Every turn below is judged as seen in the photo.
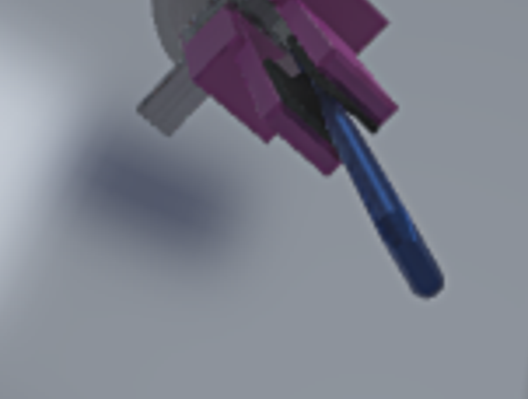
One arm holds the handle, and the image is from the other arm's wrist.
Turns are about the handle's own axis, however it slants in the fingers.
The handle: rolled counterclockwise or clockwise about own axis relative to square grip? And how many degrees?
16 degrees clockwise
